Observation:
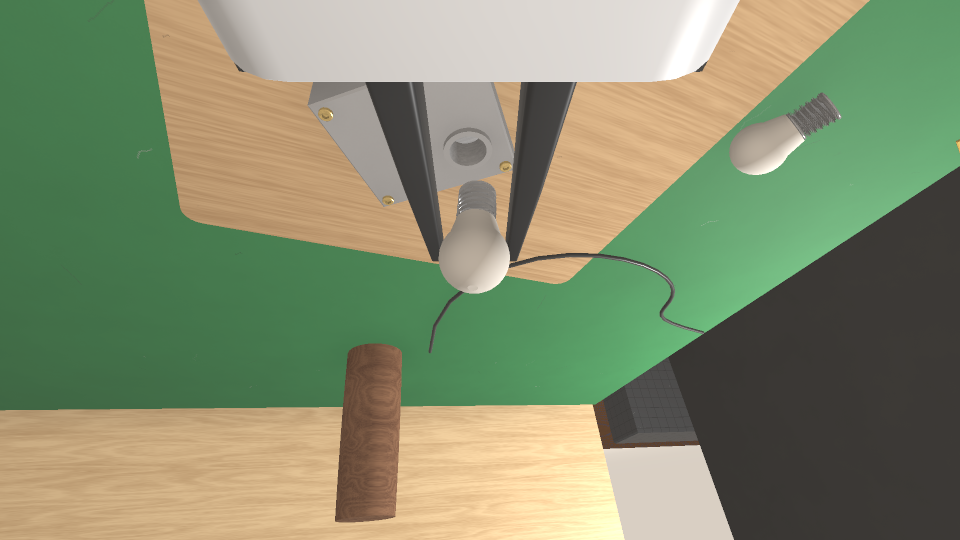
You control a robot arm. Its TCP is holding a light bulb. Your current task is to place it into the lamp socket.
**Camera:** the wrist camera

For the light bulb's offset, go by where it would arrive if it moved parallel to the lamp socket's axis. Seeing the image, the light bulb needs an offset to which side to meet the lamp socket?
The left
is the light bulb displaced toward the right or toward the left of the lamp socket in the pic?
toward the right
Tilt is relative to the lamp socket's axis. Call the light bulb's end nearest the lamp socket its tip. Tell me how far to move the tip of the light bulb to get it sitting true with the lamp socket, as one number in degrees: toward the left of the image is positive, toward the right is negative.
7°
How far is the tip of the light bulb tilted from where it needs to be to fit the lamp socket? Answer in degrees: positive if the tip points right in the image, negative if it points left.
+7°
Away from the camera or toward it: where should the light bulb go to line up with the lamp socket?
Away from it
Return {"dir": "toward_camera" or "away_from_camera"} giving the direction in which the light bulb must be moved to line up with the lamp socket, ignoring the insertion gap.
{"dir": "away_from_camera"}
